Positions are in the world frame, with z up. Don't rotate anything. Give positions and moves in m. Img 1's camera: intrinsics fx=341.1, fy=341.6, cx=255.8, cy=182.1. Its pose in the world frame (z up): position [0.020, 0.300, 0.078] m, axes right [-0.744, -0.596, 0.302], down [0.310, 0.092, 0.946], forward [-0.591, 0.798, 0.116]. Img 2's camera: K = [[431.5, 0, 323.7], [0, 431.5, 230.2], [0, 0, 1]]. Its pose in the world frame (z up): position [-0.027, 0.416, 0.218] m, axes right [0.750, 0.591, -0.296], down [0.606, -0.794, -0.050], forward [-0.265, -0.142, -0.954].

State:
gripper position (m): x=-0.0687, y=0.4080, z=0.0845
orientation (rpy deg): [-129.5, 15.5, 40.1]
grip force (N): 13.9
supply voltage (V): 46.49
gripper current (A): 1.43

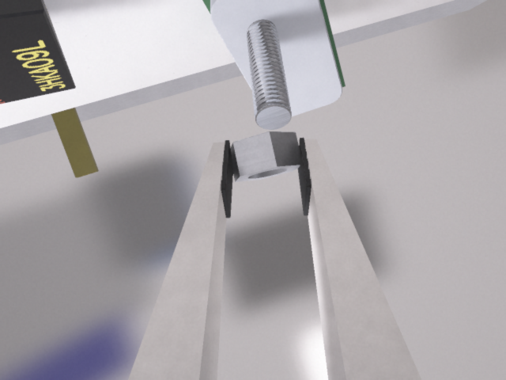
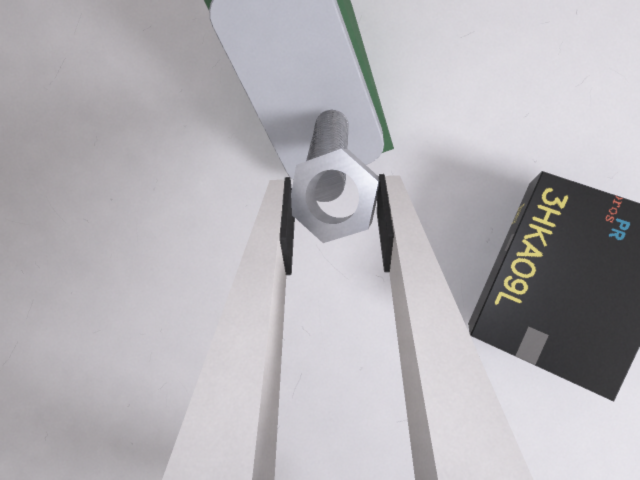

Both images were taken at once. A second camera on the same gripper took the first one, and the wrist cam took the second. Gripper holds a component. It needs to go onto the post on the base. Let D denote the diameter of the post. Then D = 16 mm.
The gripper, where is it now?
x=-0.0687, y=0.4080, z=0.0845

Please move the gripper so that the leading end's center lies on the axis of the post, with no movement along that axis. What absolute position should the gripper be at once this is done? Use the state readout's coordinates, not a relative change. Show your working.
Now at x=-0.0687, y=0.4080, z=0.0845
Move by x=-0.0040, y=-0.0052, z=0.0001
x: -0.0687 - 0.0040 = -0.0727
y: 0.4080 - 0.0052 = 0.4028
z: 0.0845 + 0.0001 = 0.0846
Answer: x=-0.0727, y=0.4028, z=0.0846
